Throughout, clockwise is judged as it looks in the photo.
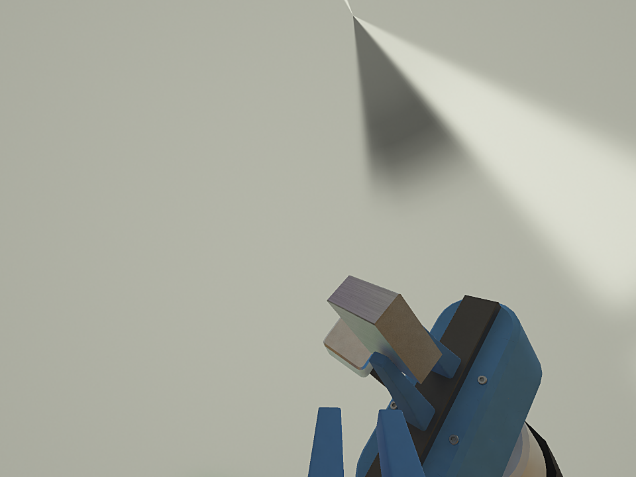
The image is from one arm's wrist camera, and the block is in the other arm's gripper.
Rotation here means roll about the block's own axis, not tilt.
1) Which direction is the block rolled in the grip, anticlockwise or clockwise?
clockwise

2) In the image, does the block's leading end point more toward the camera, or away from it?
toward
